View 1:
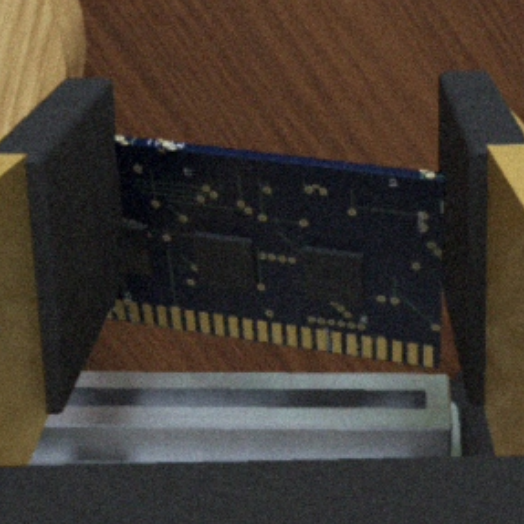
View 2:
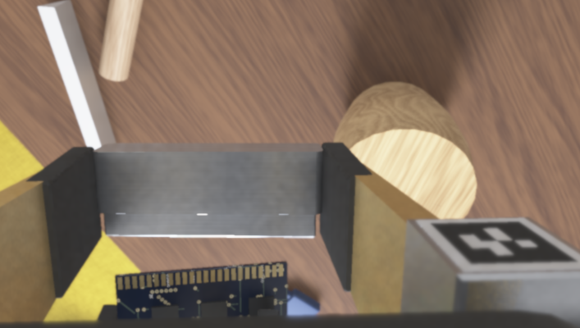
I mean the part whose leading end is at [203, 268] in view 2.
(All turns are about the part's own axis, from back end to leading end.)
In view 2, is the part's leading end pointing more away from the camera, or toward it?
toward
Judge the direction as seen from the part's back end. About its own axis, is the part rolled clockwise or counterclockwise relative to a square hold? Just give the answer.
clockwise
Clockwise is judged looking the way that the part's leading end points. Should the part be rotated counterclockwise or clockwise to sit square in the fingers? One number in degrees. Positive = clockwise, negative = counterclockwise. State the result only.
-14
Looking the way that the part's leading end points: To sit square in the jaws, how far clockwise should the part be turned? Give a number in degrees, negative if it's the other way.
-14
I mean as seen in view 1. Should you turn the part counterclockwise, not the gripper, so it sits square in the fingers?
yes
